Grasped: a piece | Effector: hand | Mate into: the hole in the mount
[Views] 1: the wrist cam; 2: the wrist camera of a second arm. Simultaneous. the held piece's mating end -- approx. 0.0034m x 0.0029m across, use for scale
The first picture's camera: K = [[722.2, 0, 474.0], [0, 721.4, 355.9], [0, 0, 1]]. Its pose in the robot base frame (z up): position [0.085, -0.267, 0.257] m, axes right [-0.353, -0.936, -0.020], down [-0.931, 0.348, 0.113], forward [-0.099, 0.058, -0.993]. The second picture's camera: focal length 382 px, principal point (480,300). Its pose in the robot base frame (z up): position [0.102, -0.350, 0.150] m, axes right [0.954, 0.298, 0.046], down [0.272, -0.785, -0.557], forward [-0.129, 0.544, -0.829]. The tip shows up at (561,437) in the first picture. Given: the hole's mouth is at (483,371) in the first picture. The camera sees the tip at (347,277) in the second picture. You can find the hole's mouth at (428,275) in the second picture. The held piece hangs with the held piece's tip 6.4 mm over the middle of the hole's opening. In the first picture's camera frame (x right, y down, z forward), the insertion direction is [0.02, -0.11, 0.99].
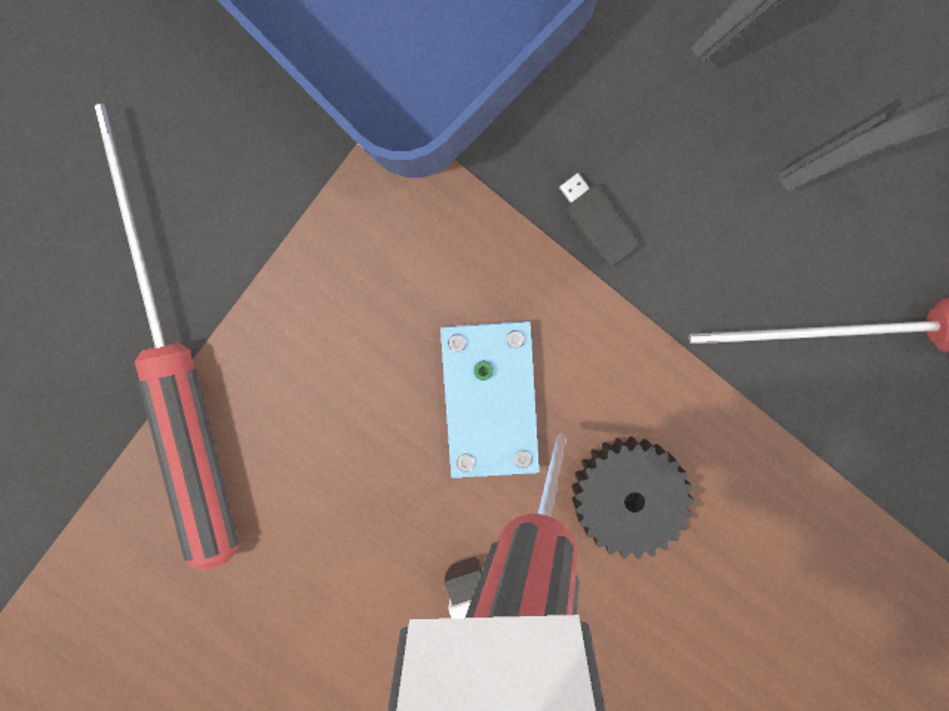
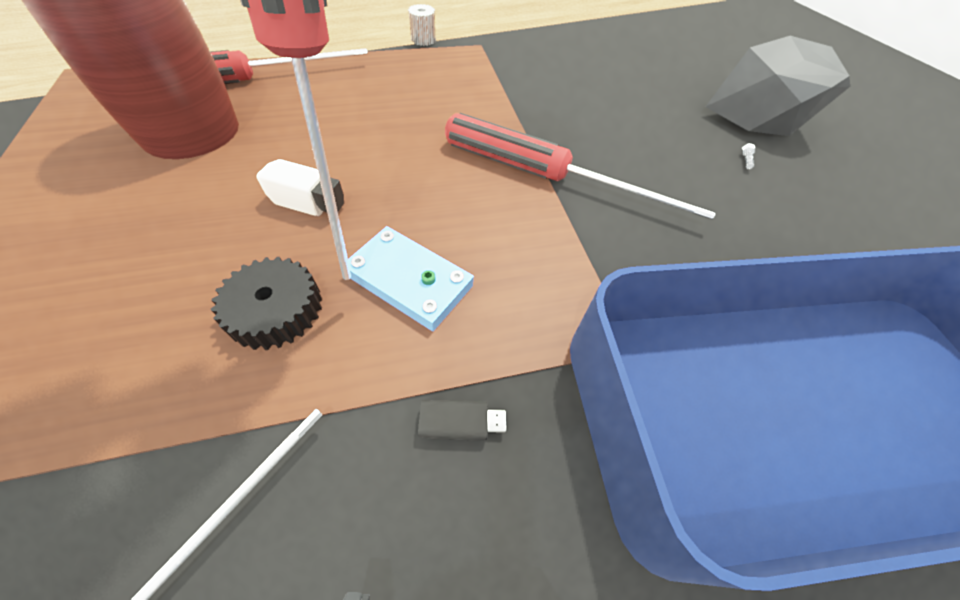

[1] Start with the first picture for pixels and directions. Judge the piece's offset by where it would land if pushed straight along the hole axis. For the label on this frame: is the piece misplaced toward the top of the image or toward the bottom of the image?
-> Bottom

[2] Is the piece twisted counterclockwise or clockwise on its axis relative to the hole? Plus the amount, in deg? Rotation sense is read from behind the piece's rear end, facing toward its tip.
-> Hard to tell from this view: probably between 28° clockwise and 7° counterclockwise. A closer look or another angle would help.

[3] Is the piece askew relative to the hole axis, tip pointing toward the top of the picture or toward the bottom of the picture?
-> up

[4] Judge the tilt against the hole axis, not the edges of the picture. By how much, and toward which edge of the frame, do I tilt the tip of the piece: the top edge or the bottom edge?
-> 4° toward the bottom edge

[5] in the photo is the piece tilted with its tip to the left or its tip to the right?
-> right

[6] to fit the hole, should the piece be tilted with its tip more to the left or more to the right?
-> left

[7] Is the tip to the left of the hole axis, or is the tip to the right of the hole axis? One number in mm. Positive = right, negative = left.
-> 26.4

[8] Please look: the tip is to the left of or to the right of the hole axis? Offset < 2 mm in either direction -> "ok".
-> right

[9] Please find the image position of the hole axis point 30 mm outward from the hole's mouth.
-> (482,384)

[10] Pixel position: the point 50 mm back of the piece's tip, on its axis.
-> (549,492)

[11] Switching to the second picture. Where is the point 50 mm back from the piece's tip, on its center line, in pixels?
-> (322,167)

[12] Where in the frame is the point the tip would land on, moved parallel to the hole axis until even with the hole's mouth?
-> (350,286)

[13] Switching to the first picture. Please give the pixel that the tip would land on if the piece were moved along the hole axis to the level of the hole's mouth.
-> (559,433)
